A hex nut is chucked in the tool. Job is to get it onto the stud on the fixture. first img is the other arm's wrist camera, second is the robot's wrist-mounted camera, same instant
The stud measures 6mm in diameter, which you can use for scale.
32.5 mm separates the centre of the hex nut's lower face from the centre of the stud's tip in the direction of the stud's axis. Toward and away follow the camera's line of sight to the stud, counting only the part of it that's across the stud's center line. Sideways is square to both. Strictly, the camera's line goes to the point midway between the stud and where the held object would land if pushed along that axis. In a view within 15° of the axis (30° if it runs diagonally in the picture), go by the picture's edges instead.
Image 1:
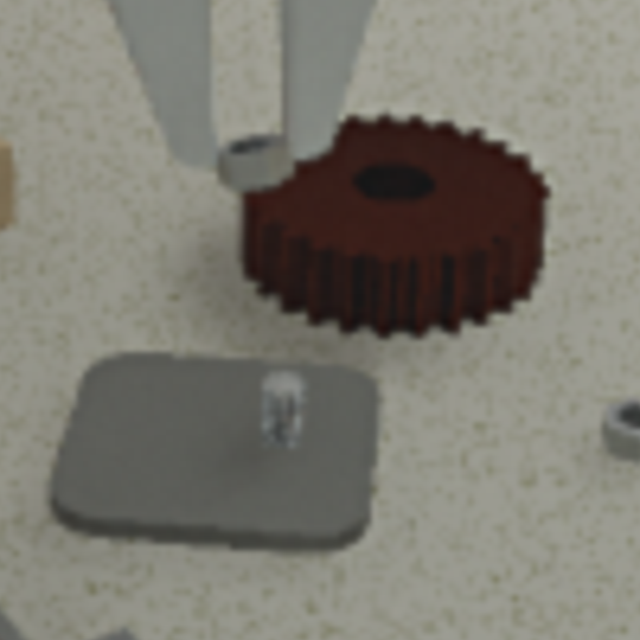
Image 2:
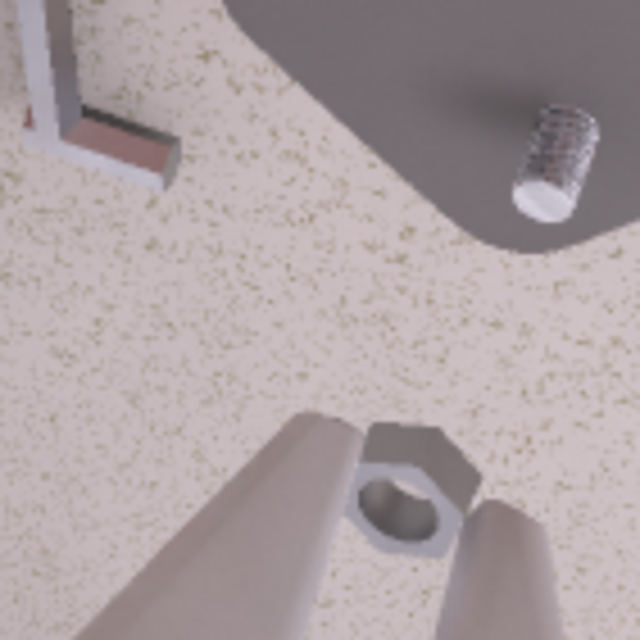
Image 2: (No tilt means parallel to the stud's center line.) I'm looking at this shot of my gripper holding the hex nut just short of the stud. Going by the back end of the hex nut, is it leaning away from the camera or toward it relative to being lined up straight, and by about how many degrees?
Toward the camera, 15°
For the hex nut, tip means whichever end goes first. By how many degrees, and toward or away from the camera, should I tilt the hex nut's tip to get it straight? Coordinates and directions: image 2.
15 degrees, toward the camera.
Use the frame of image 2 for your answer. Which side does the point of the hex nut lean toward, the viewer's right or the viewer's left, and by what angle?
The viewer's right, 5°
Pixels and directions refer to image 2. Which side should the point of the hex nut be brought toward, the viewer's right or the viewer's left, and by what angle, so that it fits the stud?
The viewer's left, 5°
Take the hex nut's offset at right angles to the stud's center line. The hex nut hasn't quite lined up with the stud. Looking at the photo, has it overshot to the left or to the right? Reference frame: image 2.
It has overshot to the left.
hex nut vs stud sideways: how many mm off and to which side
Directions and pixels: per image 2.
2.5 mm, left
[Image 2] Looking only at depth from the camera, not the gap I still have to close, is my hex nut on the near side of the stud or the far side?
It's on the near side.
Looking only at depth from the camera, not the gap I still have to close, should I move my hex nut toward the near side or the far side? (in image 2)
Toward the far side.
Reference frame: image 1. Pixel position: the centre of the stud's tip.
(283, 383)
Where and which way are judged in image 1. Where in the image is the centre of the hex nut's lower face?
(257, 179)
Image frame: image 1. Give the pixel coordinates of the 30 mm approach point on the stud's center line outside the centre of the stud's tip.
(287, 204)
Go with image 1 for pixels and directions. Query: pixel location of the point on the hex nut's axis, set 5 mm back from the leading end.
(250, 145)
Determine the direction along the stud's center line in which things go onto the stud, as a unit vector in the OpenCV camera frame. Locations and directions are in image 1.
[0.02, 0.83, 0.56]
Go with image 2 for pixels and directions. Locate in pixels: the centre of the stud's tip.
(542, 202)
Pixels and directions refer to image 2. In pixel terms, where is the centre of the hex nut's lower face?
(419, 468)
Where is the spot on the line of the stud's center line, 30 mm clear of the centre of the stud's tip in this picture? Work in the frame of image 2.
(448, 476)
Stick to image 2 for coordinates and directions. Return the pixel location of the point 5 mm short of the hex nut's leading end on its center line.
(398, 509)
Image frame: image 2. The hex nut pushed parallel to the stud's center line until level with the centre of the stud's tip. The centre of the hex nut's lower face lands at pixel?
(526, 166)
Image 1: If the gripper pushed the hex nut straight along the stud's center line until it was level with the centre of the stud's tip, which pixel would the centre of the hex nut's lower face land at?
(255, 372)
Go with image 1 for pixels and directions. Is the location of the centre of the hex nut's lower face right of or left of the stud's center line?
Left
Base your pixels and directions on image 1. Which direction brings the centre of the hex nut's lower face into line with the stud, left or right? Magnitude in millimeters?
4.2 mm right
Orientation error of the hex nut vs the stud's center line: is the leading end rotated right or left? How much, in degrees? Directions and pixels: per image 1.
12° right
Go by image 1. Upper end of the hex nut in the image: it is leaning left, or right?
left
